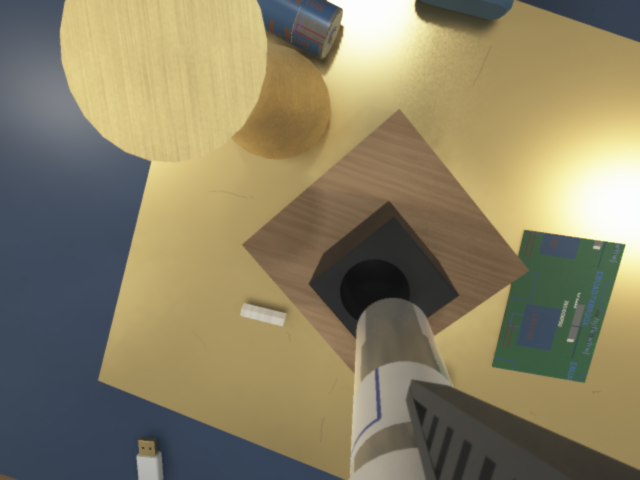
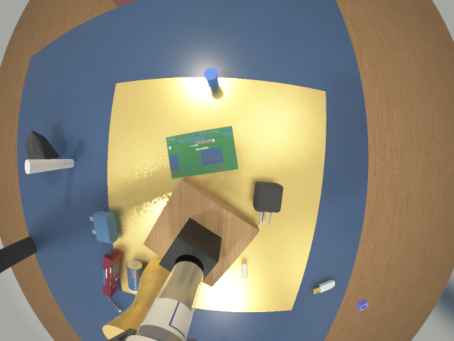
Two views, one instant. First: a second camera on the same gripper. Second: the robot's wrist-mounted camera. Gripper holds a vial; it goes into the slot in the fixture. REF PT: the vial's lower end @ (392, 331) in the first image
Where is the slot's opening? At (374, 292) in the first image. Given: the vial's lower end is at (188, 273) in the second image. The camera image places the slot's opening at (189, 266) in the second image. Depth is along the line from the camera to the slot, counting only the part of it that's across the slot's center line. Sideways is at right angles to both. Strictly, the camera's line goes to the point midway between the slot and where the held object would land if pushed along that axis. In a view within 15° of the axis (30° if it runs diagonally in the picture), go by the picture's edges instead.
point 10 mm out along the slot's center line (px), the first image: (374, 301)
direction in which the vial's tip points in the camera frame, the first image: [0.10, -0.20, 0.97]
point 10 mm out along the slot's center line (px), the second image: (186, 272)
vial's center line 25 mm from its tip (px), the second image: (180, 291)
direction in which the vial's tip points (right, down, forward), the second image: [0.05, -0.06, 1.00]
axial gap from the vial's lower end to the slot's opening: 22.2 mm
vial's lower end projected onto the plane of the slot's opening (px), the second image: (193, 260)
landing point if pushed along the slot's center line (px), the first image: (390, 308)
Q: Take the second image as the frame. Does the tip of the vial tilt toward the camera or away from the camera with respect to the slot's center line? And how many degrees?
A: 1° away
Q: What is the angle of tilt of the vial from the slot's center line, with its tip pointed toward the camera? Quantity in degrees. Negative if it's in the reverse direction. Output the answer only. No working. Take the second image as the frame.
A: -1
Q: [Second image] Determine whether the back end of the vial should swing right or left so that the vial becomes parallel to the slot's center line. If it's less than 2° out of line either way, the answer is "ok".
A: ok
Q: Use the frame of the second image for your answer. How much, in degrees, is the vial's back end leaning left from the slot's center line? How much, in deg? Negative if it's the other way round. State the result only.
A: 1
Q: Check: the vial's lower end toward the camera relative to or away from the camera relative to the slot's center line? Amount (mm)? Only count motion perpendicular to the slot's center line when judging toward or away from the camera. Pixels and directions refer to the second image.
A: 9.5 mm toward
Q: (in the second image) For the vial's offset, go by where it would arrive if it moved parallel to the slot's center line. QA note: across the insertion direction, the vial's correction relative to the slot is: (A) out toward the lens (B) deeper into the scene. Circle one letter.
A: B
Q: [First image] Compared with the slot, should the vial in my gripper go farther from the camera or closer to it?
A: It should go closer to the camera.
